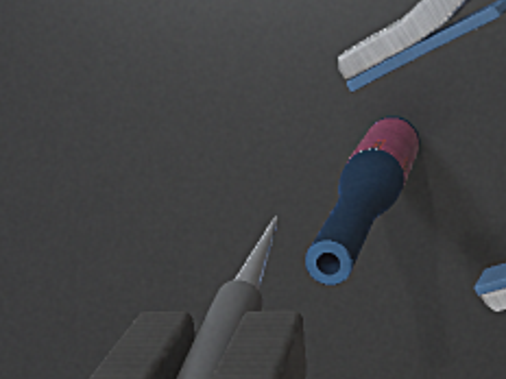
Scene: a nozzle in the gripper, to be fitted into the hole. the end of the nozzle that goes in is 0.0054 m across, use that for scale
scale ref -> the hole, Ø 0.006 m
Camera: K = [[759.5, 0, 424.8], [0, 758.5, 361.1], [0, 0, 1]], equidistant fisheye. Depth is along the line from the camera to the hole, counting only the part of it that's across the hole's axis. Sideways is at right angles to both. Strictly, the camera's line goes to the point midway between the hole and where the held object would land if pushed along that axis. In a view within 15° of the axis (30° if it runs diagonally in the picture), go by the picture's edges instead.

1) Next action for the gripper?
Swing the nozzle's tail end 6° left, pivoting on its leading end. Shift the nozzle 15.5 mm right and 8.5 mm farther from the camera. Then push it straight in.
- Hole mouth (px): [328, 263]
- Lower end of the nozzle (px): [276, 219]
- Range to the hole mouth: 18.1 cm
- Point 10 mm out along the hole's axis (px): [319, 281]
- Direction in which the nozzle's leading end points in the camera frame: [0.01, -0.55, 0.83]
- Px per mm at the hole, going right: 4.2
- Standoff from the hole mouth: 11.9 mm
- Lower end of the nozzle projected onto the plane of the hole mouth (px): [290, 201]
